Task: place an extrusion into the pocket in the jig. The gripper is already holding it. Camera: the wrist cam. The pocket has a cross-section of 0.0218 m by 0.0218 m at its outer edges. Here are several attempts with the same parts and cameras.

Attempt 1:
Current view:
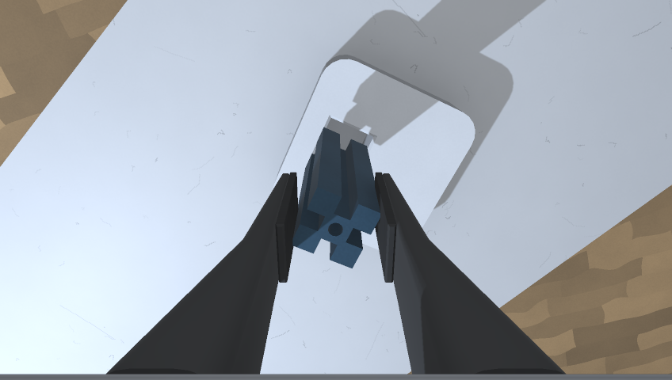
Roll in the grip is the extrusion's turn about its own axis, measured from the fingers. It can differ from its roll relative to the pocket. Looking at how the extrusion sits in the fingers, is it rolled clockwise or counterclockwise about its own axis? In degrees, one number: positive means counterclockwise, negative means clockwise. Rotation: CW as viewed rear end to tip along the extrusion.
-24

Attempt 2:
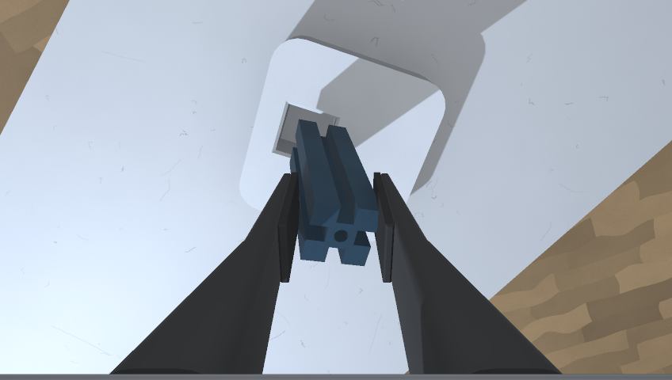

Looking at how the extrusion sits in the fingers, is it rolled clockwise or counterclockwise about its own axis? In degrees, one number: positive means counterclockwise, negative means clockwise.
-14
